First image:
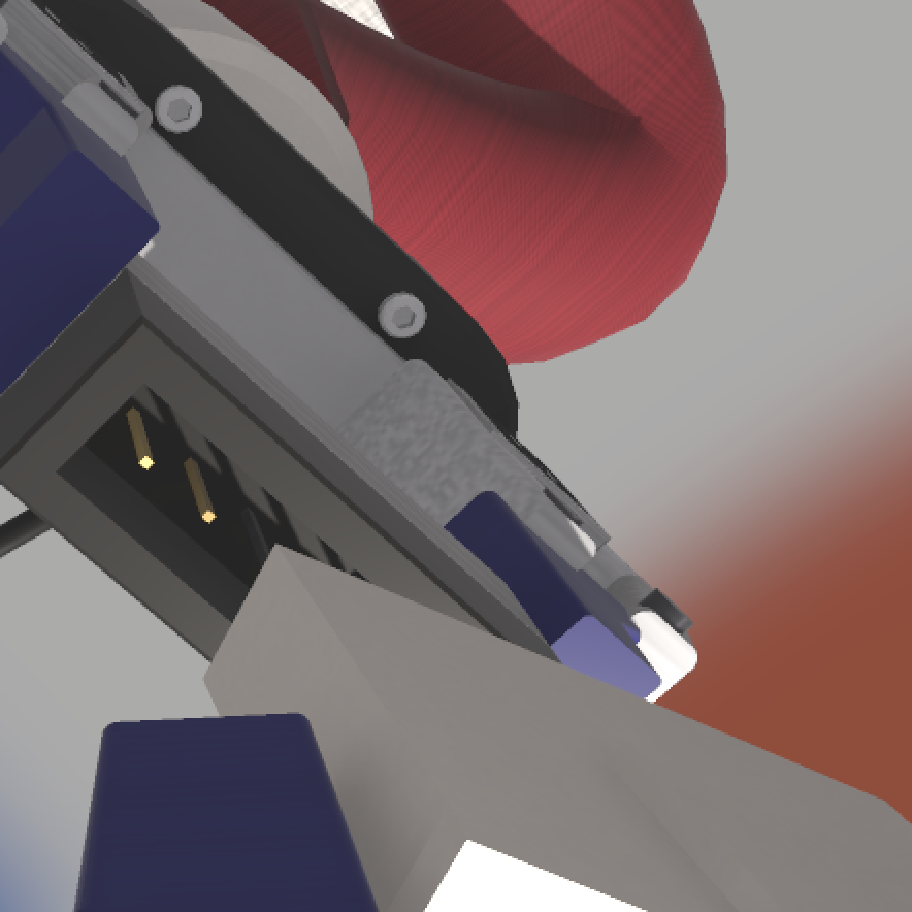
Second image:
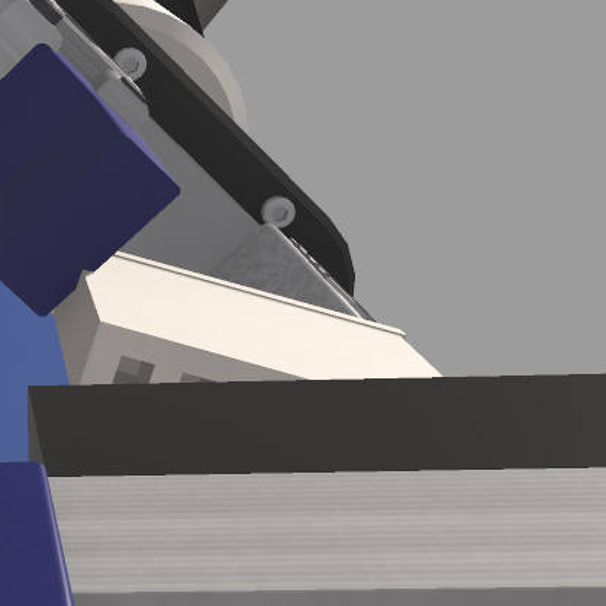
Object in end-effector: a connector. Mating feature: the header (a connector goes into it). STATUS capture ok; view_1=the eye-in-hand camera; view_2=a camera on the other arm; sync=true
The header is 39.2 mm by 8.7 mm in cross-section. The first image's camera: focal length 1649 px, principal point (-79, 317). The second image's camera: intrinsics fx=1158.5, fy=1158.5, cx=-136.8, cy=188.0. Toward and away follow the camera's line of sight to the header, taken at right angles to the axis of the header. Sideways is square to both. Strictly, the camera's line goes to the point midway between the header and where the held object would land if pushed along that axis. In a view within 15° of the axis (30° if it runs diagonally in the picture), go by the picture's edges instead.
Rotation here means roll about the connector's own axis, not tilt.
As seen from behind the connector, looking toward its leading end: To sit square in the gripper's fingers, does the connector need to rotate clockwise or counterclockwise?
counterclockwise
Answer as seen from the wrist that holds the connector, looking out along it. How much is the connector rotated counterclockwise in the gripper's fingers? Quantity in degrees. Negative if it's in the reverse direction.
-29
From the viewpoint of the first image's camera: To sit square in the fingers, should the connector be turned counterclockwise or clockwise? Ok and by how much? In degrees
29 deg counterclockwise
